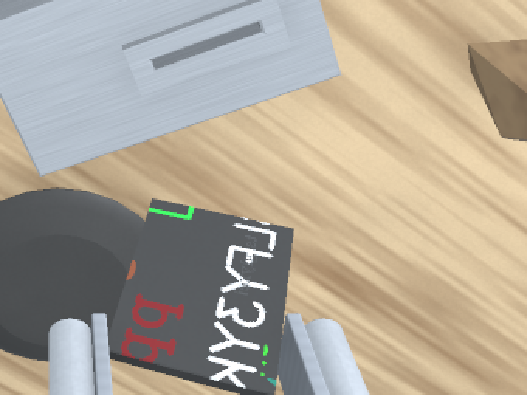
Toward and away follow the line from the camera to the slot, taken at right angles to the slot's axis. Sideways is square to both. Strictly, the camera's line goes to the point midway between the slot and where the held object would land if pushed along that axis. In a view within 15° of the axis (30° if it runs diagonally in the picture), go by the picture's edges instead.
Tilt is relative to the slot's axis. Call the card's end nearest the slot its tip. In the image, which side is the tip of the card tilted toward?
Right
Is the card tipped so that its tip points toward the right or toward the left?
Its tip points toward the right.
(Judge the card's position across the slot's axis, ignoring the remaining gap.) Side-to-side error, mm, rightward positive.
-7.4 mm
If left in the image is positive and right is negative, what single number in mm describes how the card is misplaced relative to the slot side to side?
+7.4 mm
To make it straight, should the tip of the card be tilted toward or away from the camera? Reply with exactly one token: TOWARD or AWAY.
AWAY
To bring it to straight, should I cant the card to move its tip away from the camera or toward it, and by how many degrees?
Tip away from the camera, 2°
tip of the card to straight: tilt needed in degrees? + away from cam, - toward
+2°
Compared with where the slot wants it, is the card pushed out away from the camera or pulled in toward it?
Pushed out
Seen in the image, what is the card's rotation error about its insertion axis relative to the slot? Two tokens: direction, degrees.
clockwise 22
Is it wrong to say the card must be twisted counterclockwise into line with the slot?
No
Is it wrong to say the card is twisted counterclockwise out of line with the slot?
Yes
